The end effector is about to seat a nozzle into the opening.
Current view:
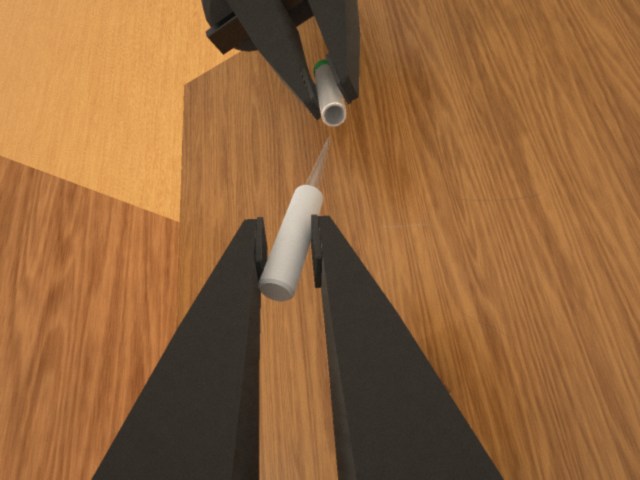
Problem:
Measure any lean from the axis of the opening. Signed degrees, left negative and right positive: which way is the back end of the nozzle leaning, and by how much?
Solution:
-17°

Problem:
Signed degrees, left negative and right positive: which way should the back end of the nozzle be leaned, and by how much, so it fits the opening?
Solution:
+17°

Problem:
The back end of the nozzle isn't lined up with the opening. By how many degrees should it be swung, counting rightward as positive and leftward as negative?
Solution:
+17°

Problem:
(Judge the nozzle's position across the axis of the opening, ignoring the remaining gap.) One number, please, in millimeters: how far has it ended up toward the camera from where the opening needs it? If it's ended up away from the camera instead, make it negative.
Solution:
-11.2 mm

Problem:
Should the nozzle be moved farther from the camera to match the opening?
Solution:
No

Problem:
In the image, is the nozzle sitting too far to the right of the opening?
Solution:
No
